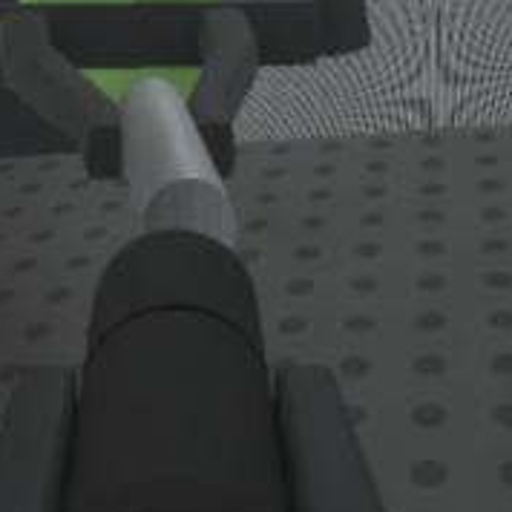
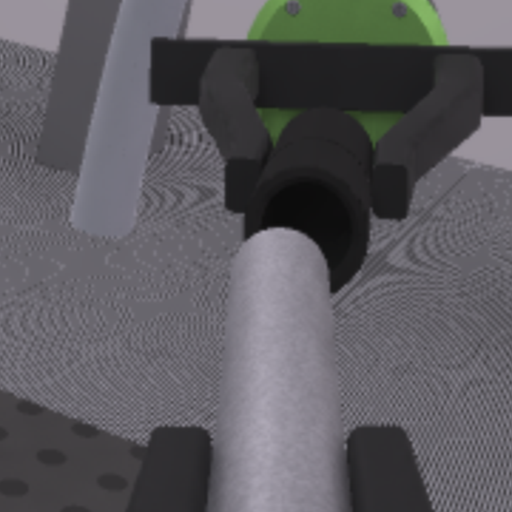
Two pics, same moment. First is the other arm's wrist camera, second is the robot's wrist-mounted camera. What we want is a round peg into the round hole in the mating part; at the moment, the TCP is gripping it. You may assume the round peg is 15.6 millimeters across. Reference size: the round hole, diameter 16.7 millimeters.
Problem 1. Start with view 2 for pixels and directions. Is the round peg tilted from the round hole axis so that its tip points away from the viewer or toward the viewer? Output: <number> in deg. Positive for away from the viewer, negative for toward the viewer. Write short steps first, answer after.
Tip at (279, 278)
50 mm back along its center line: (279, 476)
If it were straight, that would be at (232, 436)
The difference has a component of 23.3 px away from the viewer
At about 9.33 px/mm, that's 23.3 / 9.33 = 2.5 mm
Its tail end leans asin(2.5 / 50) = 3° that way, so its tip points toward the viewer
Final answer: -3
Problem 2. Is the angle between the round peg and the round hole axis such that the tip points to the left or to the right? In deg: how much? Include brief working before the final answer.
Tip at (279, 278)
50 mm back along its center line: (279, 476)
If it were straight, that would be at (232, 436)
The difference has a component of 56.2 px to the right
At about 8.99 px/mm, that's 56.2 / 8.99 = 6.3 mm
Its tail end leans asin(6.3 / 50) = 7° that way, so its tip points to the left
Final answer: Left, 7°
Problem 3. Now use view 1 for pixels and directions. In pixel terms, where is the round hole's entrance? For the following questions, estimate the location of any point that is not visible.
(175, 310)
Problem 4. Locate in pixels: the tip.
(188, 228)
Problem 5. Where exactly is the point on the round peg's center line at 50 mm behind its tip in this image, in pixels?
(159, 141)
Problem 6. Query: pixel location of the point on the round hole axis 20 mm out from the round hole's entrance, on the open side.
(175, 244)
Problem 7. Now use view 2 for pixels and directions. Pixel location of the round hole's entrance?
(305, 232)
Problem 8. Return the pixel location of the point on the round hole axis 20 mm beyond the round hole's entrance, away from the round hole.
(295, 271)
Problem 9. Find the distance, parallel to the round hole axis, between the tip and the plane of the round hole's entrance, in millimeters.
24.6 mm
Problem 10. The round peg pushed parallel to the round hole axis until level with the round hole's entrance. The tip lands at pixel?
(293, 229)
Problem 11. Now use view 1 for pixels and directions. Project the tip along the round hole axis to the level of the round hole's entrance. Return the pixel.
(190, 307)
